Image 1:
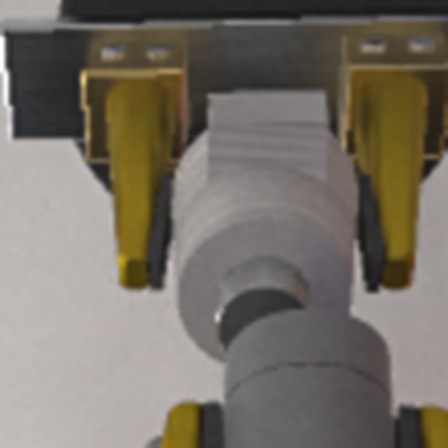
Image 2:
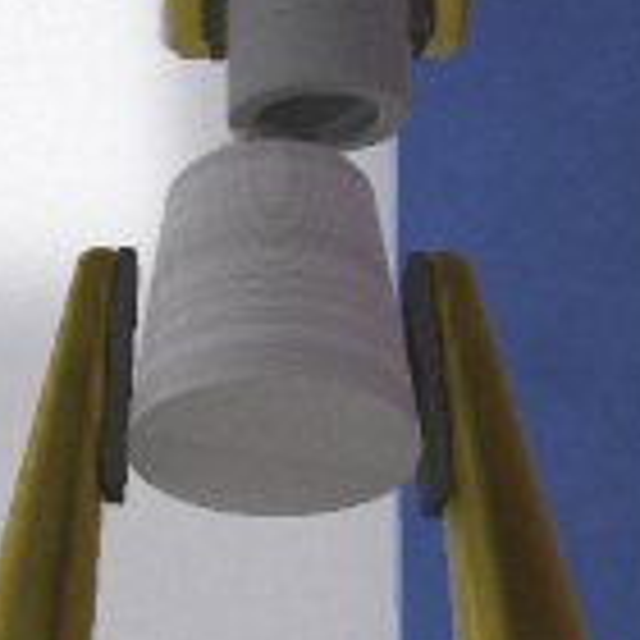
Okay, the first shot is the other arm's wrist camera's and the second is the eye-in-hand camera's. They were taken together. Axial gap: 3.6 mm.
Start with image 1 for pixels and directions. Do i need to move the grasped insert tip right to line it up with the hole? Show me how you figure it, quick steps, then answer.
Tip at (264, 328), hole at (306, 360)
Gap along the axis ≈ 3.6 mm
Pushed straight in, it lands at (263, 351)
Its miss has a component of 43.3 px left
Scale that way ≈ 8.53 px/mm
Offset = 43.3 / 8.53 = 5.1 mm
So: yes
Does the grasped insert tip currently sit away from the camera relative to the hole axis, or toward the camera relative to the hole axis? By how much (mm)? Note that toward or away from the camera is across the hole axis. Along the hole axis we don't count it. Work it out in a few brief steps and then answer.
Image 1: tip at (264, 328), hole at (306, 360)
Image 2: tip at (267, 158), hole at (317, 121)
Let g be the gap along the axis, d the offset away from image 1's camera, and s the offset to the right in image 1
s ≈ -5.1 mm
In image 1 it looks 4.0 mm out along the axis: 0.77 g - 0.63 d - 0.02 s = 4.0
In image 2 it looks 3.7 mm out along the axis: 0.91 g - 0.41 d + 0.05 s = 3.7
Solving: g = 3.5 mm, d = -1.9 mm
So: toward, 1.9 mm
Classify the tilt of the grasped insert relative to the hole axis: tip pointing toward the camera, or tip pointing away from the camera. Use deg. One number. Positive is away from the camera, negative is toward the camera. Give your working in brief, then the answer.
Tip at (264, 328)
30 mm back along its center line: (263, 218)
If it were straight, that would be at (267, 158)
The difference has a component of 52.7 px away from the camera
At about 5.57 px/mm, that's 52.7 / 5.57 = 9.5 mm
Its rear end leans asin(9.5 / 30) = 18° that way, so its tip points toward the camera
So: -18
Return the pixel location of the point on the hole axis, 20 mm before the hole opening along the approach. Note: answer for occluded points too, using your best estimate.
(305, 239)
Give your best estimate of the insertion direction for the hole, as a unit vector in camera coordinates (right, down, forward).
[-0.08, 0.84, -0.54]
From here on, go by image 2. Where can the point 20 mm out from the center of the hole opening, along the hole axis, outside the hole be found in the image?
(319, 302)
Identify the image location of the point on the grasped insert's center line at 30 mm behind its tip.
(270, 400)
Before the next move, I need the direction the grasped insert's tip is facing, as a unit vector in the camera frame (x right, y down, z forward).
[0.09, -0.83, 0.55]
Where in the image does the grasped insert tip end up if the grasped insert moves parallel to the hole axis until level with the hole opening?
(267, 128)
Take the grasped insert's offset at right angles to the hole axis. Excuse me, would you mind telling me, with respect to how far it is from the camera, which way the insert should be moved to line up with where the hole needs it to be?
Nearer the camera
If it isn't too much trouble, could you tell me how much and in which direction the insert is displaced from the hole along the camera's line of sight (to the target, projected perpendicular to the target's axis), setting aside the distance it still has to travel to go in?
1.3 mm away from the camera
